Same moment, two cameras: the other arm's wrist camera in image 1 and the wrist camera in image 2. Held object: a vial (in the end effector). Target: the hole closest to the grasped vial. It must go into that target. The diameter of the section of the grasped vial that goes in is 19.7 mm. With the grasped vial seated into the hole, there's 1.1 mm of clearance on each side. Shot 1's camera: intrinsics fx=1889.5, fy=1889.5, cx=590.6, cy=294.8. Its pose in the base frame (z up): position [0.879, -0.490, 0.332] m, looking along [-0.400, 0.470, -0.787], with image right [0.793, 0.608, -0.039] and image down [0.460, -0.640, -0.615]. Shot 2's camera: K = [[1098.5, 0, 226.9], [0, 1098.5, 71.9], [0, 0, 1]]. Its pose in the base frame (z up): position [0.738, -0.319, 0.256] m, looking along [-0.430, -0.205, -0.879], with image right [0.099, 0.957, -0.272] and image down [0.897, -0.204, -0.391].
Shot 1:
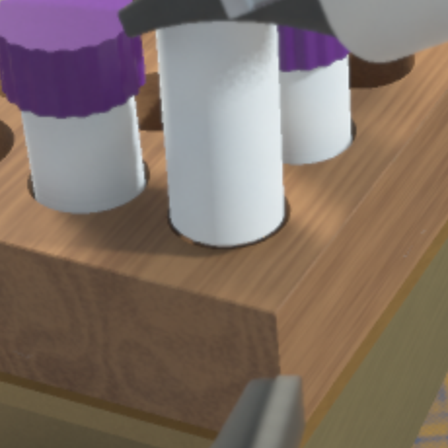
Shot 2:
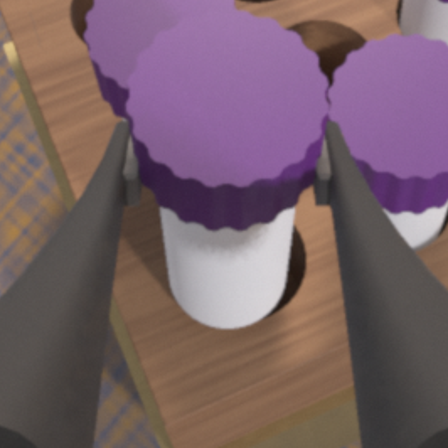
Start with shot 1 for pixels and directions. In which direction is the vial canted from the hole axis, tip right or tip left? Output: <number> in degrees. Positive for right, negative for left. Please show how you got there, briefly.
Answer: Tip at (227, 217)
30 mm back along its center line: (219, 69)
If it were straight, that would be at (214, 72)
The difference has a component of 5.2 px right
At about 6.08 px/mm, that's 5.2 / 6.08 = 0.9 mm
Its rear end leans asin(0.9 / 30) = 2° that way, so its tip points left
Final answer: -2
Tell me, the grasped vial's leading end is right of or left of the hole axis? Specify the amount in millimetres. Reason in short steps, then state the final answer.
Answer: Tip at (227, 217), hole at (229, 212)
Gap along the axis ≈ 1.7 mm
Pushed straight in, it lands at (228, 225)
Its miss has a component of 1.8 px left
Scale that way ≈ 5.7 px/mm
Offset = 1.8 / 5.7 = 0.3 mm
Final answer: left, 0.3 mm
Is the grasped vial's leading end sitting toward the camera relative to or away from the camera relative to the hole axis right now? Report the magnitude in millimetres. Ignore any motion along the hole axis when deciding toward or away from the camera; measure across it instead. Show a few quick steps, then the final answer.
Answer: Shot 1: tip at (227, 217), hole at (229, 212)
Shot 2: tip at (227, 273), hole at (242, 259)
Let g be the gap along the axis, d the offset away from shot 1's camera, and s the offset to the right in shot 1
s ≈ -0.3 mm
In shot 1 it looks -0.9 mm out along the axis: 0.81 g + 0.58 d = -0.9
In shot 2 it looks -2.8 mm across the axis (right is positive): 0.65 d + 0.76 s = -2.8
Solving: g = 1.7 mm, d = -4.0 mm
Final answer: toward, 4.0 mm
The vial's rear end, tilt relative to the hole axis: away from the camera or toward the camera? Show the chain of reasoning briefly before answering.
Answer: Tip at (227, 217)
30 mm back along its center line: (219, 69)
If it were straight, that would be at (214, 72)
The difference has a component of 3.4 px away from the camera
At about 3.14 px/mm, that's 3.4 / 3.14 = 1.1 mm
Its rear end leans asin(1.1 / 30) = 2° that way, so its tip points toward the camera
Final answer: away
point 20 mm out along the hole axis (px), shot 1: (220, 118)
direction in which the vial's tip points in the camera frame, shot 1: [-0.06, 0.81, 0.59]
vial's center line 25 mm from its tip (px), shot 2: (227, 214)
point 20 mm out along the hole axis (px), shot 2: (238, 214)
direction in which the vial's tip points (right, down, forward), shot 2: [0.00, 0.51, 0.86]
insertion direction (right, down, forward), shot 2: [0.04, 0.50, 0.87]
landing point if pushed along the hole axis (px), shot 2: (227, 276)
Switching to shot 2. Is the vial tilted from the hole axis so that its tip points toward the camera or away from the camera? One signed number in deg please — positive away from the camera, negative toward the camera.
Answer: 0
